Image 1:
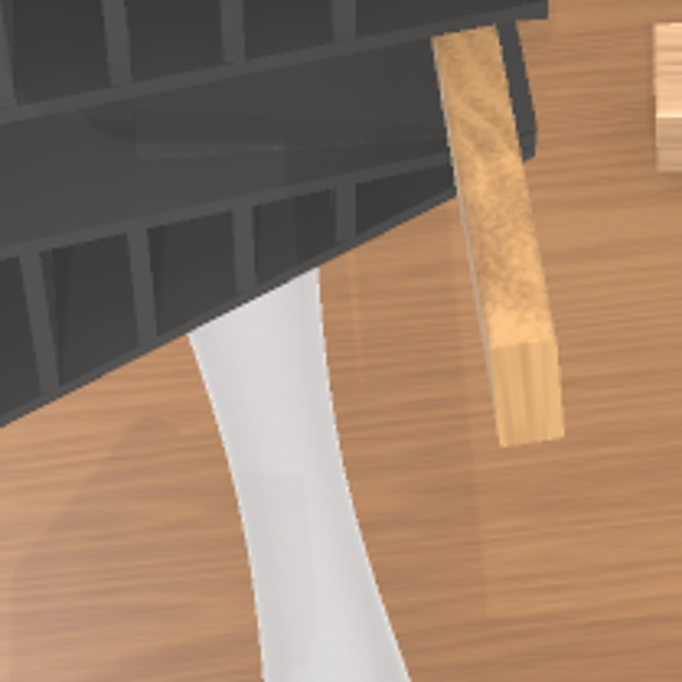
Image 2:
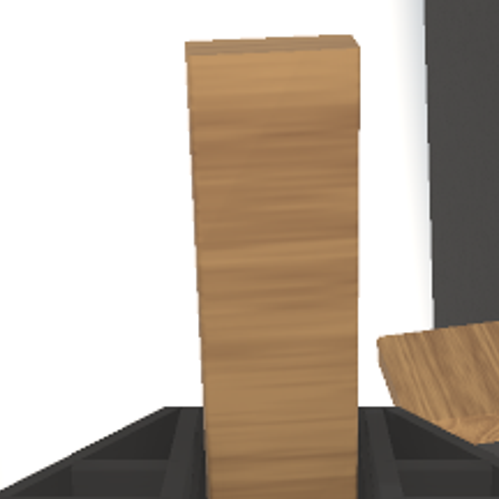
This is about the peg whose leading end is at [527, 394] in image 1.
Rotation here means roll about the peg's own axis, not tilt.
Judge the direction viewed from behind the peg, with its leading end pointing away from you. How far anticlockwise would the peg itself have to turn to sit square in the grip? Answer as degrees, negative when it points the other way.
6.3

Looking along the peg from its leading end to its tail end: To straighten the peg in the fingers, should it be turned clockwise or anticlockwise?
clockwise

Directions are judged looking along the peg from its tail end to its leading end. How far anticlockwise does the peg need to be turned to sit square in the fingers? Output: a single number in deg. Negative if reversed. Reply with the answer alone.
6.3

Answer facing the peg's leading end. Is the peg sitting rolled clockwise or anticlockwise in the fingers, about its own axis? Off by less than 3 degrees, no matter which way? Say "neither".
anticlockwise
